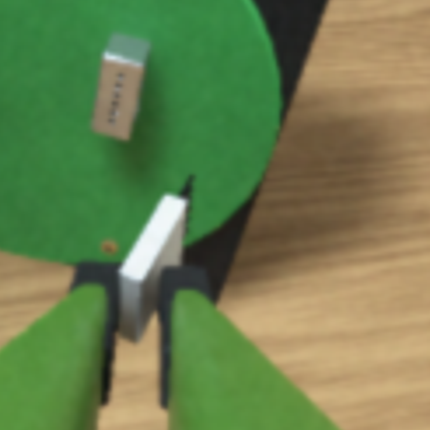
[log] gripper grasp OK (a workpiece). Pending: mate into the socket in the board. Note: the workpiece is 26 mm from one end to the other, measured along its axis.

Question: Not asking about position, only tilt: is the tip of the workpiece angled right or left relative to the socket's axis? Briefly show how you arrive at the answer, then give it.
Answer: Tip at (189, 202)
20 mm back along its center line: (143, 284)
If it were straight, that would be at (168, 291)
The difference has a component of 25.4 px left
At about 6.36 px/mm, that's 25.4 / 6.36 = 4.0 mm
Its tail end leans asin(4.0 / 20) = 12° that way, so its tip points right
Answer: Right
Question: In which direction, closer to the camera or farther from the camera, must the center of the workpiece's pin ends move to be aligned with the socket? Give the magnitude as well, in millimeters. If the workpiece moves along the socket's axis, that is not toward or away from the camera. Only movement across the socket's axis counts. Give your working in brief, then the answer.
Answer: Tip at (189, 202), socket at (115, 99)
Gap along the axis ≈ 32.3 mm
Pushed straight in, it lands at (216, 90)
Its miss has a component of 38.1 px closer to the camera
Scale that way ≈ 3.76 px/mm
Offset = 38.1 / 3.76 = 10.1 mm
Answer: 10.1 mm farther
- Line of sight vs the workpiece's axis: 48°
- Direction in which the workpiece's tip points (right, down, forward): [0.41, -0.58, 0.70]
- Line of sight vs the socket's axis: 41°
